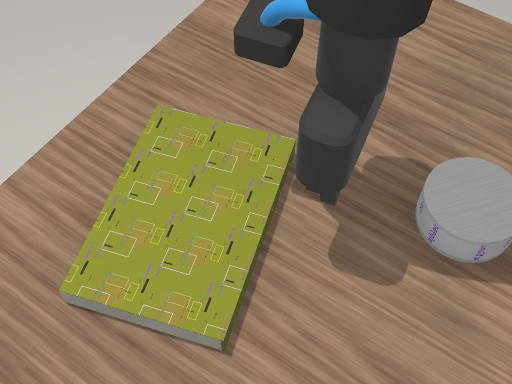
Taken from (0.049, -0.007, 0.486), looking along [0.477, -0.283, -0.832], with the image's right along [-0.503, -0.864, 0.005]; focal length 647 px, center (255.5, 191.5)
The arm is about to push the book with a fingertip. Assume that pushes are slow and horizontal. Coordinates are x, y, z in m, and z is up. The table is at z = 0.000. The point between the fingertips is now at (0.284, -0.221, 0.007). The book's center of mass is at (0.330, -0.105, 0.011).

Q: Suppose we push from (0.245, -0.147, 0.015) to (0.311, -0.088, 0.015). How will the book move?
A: It slides, and turns clockwise by about 20° (seen from above).
